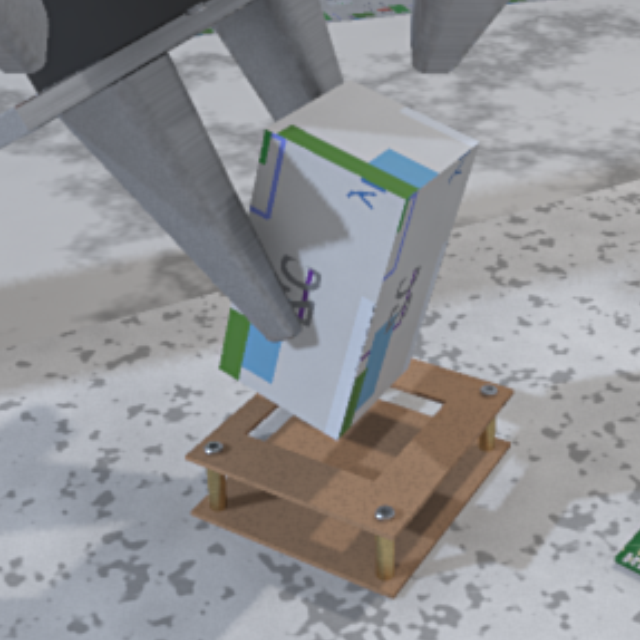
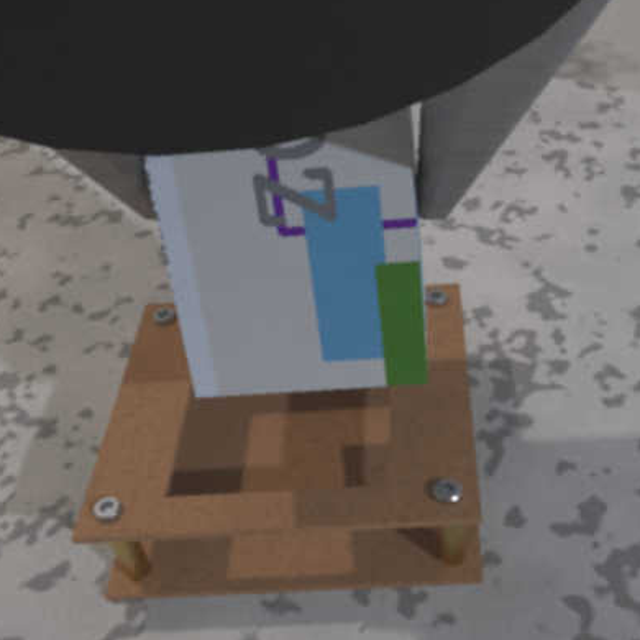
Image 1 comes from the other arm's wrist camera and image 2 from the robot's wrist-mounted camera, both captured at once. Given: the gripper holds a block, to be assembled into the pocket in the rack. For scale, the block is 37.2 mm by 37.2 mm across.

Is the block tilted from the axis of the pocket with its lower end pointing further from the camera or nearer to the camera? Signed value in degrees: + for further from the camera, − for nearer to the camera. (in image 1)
8
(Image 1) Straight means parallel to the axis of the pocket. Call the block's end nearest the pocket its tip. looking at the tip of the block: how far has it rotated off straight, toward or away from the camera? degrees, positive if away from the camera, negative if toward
+8°
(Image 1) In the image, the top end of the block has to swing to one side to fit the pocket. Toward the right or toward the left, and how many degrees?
Toward the left, 12°
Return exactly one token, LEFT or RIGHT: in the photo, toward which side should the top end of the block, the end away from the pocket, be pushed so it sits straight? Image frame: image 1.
LEFT
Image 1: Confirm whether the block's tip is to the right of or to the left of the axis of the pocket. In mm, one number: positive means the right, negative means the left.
-8
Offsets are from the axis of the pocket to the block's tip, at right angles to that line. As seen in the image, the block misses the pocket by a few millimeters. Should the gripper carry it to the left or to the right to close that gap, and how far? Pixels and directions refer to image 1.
To the right, 8 mm
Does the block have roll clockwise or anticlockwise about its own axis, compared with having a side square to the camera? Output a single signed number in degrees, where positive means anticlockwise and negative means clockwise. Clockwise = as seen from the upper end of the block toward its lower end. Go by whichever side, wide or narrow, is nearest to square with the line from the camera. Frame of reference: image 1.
-23
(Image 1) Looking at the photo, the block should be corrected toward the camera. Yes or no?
No
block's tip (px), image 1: [315, 368]
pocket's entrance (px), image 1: [347, 417]
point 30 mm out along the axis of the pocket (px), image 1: [345, 325]
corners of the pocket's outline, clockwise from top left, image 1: [244, 433], [323, 361], [446, 401], [374, 481]
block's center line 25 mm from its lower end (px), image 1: [334, 296]
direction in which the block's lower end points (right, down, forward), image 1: [-0.21, 0.80, 0.56]
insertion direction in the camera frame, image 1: [0.01, 0.89, 0.46]
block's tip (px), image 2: [321, 336]
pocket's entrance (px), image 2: [285, 407]
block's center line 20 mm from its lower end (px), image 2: [307, 230]
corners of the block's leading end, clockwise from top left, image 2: [237, 299], [424, 286], [428, 383], [196, 397]
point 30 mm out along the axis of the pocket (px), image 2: [256, 289]
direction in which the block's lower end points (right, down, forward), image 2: [0.09, 0.88, 0.47]
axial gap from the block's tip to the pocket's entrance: 21 mm
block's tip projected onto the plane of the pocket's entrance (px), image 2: [336, 416]
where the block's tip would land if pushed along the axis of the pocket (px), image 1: [317, 432]
